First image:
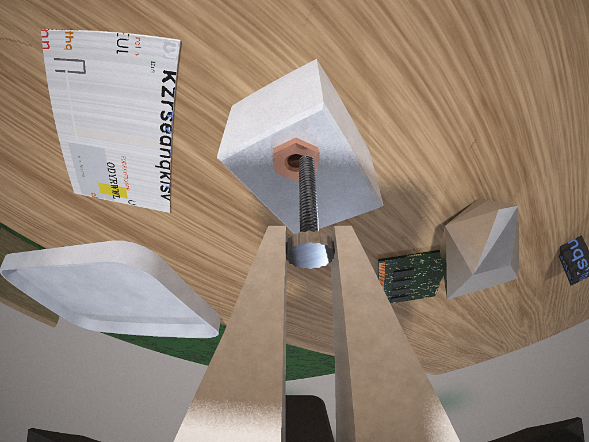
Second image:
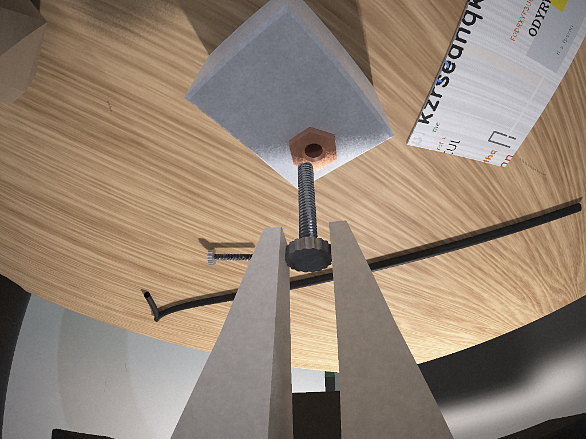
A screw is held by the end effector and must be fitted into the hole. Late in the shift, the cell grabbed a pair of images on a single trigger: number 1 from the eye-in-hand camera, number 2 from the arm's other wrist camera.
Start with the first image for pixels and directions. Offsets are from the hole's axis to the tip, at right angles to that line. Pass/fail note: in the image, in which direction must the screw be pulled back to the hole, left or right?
Left
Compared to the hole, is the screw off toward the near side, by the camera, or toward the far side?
Toward the near side, 3 mm.
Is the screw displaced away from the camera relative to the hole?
No
